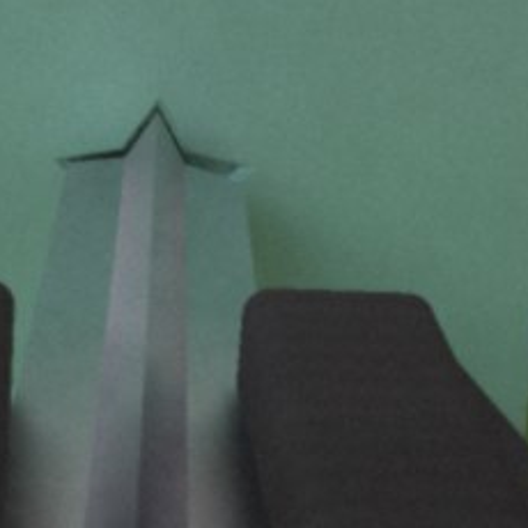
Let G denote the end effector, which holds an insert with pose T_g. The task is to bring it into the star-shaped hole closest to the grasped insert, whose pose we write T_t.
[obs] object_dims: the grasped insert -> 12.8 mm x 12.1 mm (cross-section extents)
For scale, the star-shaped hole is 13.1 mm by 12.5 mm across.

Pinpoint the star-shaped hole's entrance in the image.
(152, 192)
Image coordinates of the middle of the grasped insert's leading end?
(153, 200)
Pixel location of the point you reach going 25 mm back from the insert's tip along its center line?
(137, 492)
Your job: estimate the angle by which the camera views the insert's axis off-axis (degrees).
29°
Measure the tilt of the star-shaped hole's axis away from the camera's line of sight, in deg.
38°
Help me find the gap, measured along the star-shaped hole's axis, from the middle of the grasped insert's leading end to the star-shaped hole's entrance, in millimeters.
2.2 mm
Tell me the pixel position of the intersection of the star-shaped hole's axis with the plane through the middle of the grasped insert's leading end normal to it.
(156, 213)
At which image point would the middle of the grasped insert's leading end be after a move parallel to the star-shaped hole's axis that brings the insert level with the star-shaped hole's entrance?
(150, 180)
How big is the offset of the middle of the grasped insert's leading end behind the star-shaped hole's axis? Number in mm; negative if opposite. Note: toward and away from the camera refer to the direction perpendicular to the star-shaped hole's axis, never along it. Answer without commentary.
-1.1
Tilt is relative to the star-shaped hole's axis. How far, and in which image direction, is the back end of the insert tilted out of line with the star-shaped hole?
6° to the left
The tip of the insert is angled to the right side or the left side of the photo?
It is angled to the right side.
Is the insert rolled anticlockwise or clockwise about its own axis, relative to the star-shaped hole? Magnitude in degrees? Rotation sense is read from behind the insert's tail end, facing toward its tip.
Anticlockwise, 1°
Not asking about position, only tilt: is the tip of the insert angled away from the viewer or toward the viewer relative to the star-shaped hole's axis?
Away
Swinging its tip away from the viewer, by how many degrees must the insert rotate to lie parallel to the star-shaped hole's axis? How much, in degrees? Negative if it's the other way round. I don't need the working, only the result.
-10
